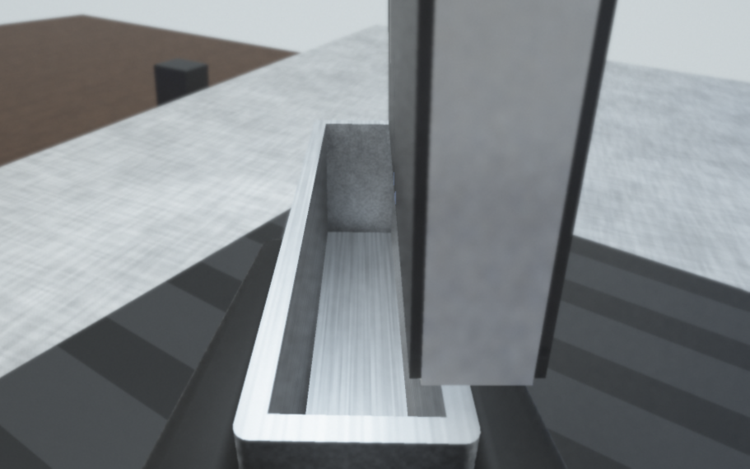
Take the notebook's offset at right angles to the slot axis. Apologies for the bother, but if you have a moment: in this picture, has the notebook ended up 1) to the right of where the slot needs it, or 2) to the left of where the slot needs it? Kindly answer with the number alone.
1
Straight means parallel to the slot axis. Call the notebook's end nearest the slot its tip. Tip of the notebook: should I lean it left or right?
Left.
